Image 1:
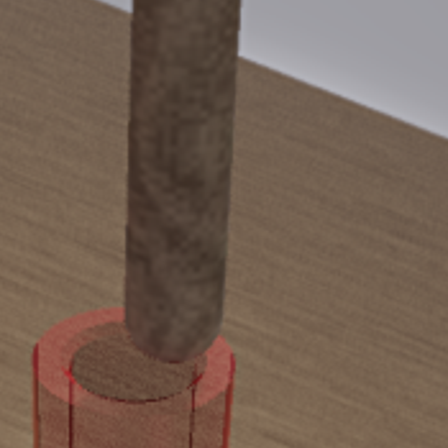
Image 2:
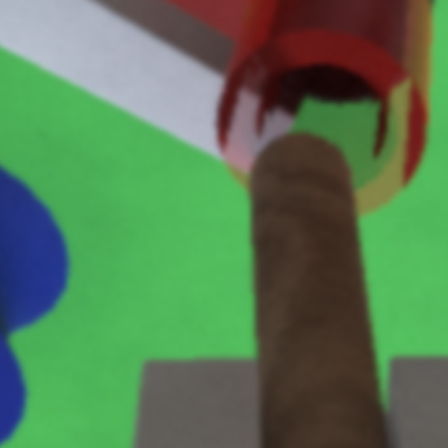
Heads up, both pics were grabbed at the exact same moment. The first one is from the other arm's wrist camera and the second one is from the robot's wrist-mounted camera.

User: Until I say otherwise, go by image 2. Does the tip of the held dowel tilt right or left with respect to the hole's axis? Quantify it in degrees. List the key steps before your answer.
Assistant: Tip at (298, 158)
30 mm back along its center line: (316, 357)
If it were straight, that would be at (265, 330)
The difference has a component of 54.2 px right
At about 13.92 px/mm, that's 54.2 / 13.92 = 3.9 mm
Its tail end leans asin(3.9 / 30) = 7° that way, so its tip points left
Answer: 7° left

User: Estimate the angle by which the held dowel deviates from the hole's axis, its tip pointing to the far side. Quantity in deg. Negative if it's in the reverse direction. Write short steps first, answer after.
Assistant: Tip at (298, 158)
30 mm back along its center line: (316, 357)
If it were straight, that would be at (265, 330)
The difference has a component of 19.2 px to the far side
At about 11.93 px/mm, that's 19.2 / 11.93 = 1.6 mm
Its tail end leans asin(1.6 / 30) = 3° that way, so its tip points to the near side
Answer: -3

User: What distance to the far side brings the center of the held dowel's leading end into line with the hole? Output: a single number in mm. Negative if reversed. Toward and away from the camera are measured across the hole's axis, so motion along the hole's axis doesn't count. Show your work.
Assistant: Image 2: tip at (298, 158), hole at (320, 128)
Image 1: tip at (171, 357), hole at (133, 358)
Let g be the gap along the axis, d the offset away from image 2's camera, and s the offset to the right in image 2
s ≈ -1.4 mm
In image 2 it looks 2.9 mm out along the axis: 0.41 g + 0.91 d + 0.01 s = 2.9
In image 1 it looks 0.2 mm out along the axis: 0.84 g + 0.22 d + 0.49 s = 0.2
Solving: g = 0.2 mm, d = 3.1 mm
Answer: -3.1
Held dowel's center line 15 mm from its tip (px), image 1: (178, 196)
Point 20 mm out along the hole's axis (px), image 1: (139, 152)
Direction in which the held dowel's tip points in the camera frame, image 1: [0.00, 0.92, 0.39]
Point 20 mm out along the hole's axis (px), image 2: (302, 233)
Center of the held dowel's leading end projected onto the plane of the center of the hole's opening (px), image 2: (298, 157)
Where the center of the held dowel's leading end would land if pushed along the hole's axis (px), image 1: (171, 359)
